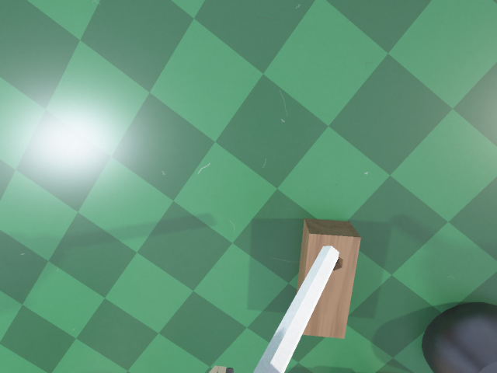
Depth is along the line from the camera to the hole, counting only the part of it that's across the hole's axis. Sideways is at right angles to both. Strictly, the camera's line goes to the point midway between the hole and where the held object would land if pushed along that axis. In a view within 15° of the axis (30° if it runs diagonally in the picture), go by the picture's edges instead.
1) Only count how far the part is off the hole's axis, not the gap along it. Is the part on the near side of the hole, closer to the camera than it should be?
Yes
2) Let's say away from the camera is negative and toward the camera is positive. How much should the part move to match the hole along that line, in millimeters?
-21 mm
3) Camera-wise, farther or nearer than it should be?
Nearer
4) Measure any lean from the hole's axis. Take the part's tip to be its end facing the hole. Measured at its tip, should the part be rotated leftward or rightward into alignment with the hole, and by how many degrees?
Leftward, 34.1°
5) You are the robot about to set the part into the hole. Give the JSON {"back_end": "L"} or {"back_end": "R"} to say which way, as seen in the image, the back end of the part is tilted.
{"back_end": "L"}
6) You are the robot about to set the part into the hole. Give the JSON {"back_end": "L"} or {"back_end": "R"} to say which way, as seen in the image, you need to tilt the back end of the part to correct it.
{"back_end": "R"}
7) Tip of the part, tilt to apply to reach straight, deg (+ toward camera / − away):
-4.6°
